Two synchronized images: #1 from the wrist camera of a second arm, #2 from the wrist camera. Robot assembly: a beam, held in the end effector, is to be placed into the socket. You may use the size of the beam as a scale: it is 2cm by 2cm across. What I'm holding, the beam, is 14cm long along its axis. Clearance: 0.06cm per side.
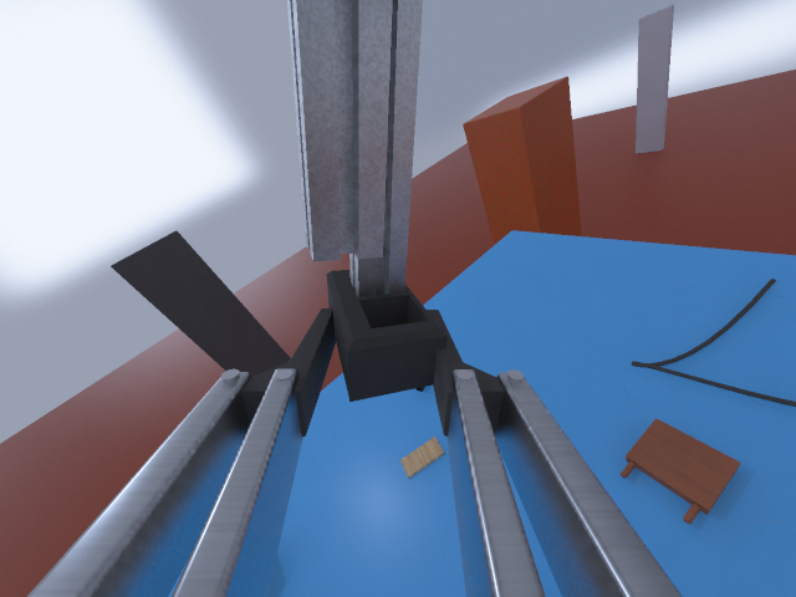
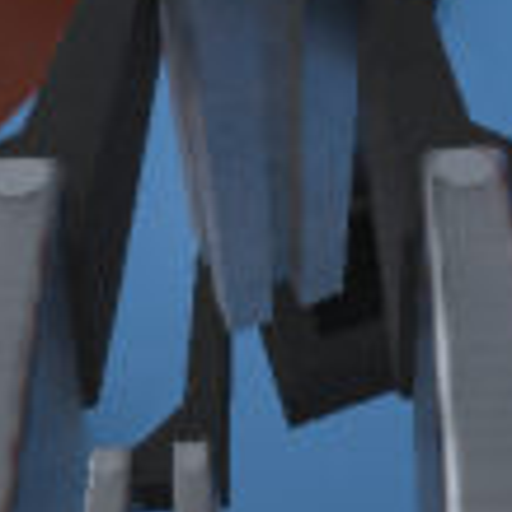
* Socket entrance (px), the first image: (392, 310)
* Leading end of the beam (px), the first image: (342, 249)
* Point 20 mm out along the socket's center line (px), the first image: (394, 259)
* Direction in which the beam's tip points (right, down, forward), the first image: [-0.06, 0.90, 0.42]
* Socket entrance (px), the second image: (354, 268)
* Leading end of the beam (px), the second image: (265, 260)
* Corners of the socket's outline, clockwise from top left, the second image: (286, 235), (386, 203), (426, 302), (321, 339)
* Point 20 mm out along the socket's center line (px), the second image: (357, 226)
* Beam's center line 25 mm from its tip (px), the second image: (262, 193)
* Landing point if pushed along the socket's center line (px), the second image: (270, 311)
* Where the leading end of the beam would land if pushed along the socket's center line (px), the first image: (345, 319)
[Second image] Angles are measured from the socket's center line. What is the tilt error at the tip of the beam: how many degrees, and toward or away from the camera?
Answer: 2.0° toward the camera
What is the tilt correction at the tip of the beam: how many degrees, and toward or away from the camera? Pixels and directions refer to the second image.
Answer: 2.0° away from the camera
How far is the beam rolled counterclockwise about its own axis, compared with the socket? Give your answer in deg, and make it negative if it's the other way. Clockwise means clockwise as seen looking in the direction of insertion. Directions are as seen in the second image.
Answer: +3.7
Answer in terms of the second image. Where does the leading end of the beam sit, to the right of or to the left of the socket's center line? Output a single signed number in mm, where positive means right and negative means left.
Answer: -16
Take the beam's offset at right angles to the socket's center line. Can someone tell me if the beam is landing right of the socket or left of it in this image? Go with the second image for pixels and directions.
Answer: It's landing left of it.
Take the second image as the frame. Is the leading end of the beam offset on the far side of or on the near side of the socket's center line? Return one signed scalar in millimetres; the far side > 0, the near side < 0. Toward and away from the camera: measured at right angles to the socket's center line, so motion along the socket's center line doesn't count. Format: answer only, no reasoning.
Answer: -8
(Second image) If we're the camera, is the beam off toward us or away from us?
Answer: toward us
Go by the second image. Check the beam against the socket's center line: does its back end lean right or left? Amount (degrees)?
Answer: 0.7° right
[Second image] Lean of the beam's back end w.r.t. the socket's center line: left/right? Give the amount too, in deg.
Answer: 0.7° right
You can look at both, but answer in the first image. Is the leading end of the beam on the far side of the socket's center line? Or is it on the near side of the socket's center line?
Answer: Near side
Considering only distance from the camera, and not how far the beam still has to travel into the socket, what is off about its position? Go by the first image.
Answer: It is too close to the camera
